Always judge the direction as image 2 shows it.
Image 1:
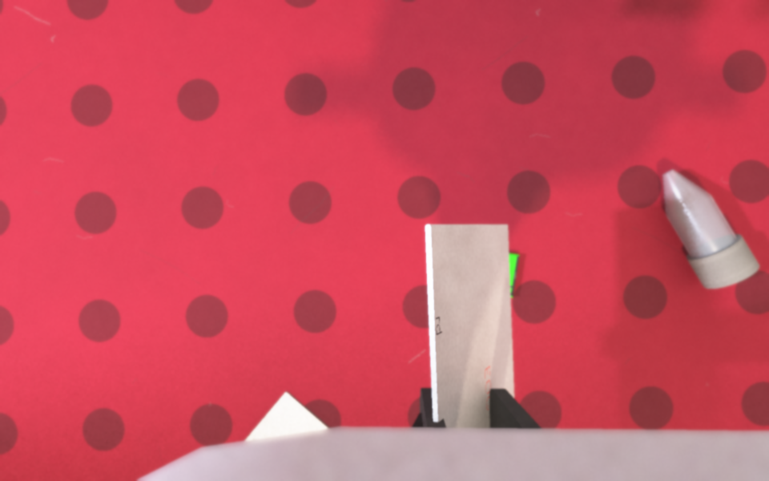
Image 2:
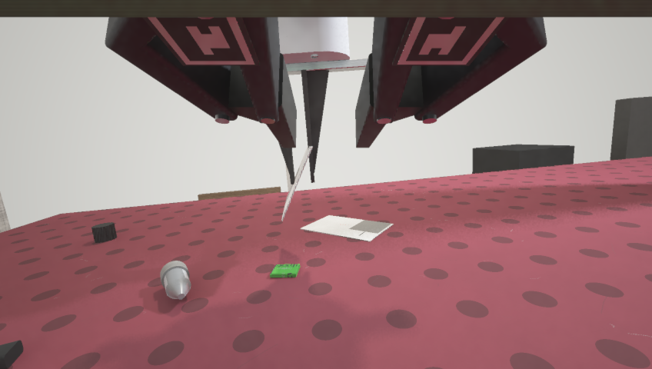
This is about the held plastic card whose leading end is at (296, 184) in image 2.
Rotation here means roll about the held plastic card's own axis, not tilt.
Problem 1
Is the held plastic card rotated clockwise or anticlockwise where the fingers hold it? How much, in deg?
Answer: 27 degrees clockwise
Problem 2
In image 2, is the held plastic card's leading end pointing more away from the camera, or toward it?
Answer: Toward
